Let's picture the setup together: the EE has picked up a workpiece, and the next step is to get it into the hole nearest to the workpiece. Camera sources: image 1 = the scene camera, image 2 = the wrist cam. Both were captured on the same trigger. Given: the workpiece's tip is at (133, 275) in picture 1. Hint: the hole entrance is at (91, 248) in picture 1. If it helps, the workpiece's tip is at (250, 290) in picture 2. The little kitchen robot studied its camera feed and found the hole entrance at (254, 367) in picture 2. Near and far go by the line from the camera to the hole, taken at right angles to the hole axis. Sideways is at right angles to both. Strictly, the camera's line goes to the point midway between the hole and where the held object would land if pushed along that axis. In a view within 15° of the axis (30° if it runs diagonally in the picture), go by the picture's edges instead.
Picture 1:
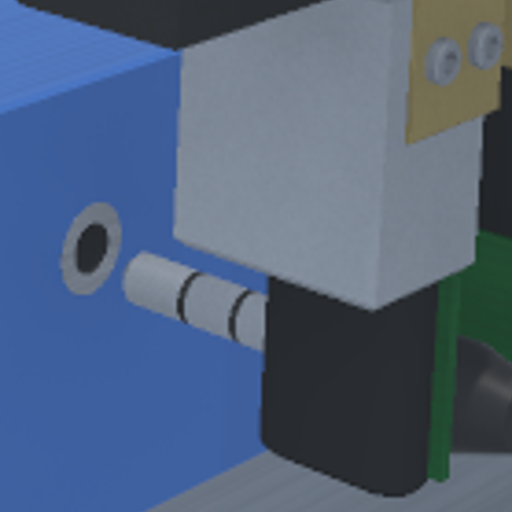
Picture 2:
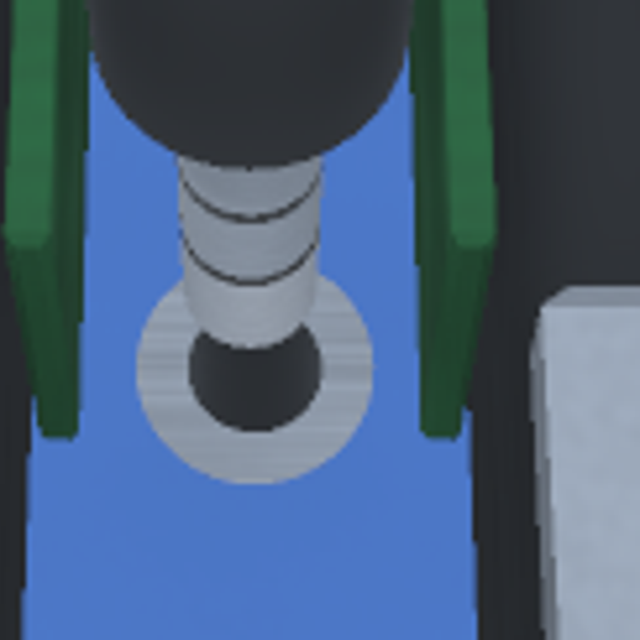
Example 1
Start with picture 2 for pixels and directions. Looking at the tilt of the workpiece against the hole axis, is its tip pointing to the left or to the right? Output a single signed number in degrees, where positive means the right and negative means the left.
0
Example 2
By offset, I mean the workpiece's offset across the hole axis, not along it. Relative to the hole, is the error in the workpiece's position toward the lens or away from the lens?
Away from the lens
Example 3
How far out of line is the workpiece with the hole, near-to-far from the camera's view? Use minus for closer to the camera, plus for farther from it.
+1.5 mm
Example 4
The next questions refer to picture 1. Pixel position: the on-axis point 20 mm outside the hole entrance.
(223, 296)
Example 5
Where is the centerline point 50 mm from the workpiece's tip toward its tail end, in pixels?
(492, 407)
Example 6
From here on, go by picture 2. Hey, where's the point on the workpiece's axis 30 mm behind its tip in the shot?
(250, 21)
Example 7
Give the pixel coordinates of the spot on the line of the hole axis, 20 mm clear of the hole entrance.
(255, 214)
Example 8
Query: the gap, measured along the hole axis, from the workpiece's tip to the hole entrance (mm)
6.5 mm
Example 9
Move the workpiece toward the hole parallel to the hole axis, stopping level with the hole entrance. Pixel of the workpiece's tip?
(250, 337)
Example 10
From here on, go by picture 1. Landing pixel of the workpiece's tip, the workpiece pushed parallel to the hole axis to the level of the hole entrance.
(92, 260)
